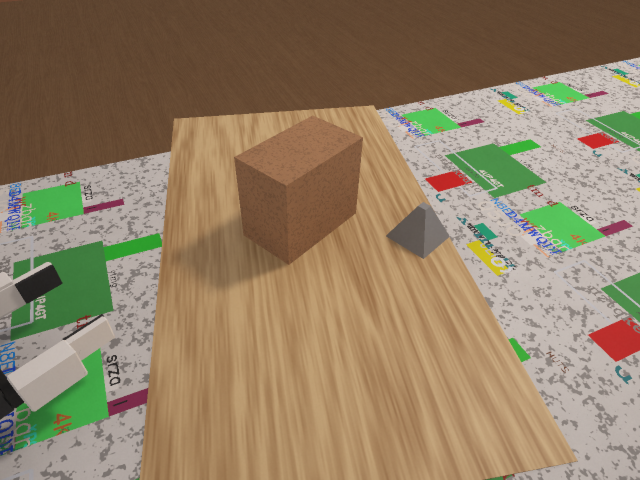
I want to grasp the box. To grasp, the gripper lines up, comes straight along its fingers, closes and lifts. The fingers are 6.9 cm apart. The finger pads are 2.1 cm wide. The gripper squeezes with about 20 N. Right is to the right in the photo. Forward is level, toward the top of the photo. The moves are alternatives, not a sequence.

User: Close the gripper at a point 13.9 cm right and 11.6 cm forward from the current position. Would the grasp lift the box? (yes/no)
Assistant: yes

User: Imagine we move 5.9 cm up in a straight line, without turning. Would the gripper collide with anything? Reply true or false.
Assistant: false

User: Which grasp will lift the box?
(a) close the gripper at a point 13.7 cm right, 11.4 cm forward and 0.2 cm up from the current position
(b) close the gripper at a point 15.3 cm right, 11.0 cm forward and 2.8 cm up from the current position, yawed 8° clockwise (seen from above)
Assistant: (a)
